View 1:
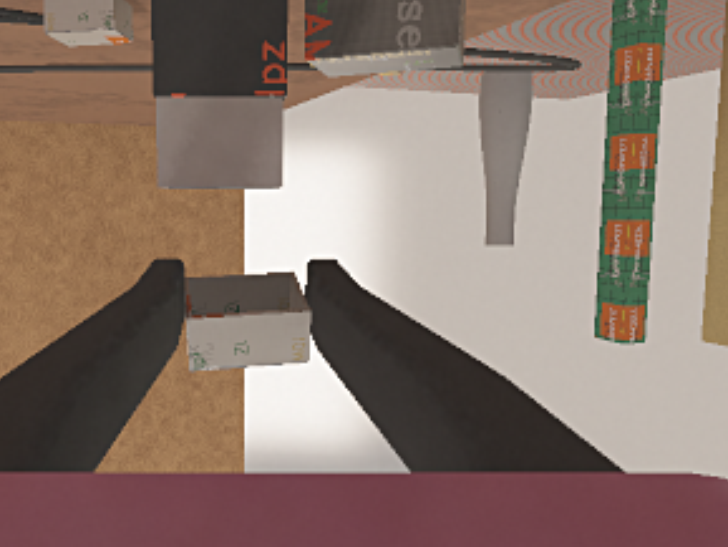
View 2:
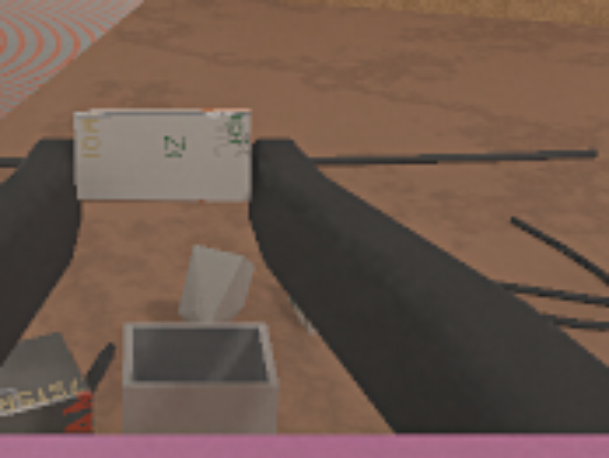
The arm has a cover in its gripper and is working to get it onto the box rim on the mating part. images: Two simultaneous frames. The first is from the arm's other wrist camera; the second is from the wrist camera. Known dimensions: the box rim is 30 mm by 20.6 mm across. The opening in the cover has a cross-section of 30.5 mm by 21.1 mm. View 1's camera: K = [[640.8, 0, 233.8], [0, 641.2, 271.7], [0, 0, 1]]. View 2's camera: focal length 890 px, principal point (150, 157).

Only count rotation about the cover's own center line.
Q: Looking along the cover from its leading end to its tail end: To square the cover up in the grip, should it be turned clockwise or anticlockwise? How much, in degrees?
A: Clockwise, 6°

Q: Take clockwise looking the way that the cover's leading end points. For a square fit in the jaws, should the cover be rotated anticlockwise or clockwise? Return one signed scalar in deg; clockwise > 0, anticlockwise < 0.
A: -6

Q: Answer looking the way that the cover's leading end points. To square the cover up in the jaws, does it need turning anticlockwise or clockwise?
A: Anticlockwise
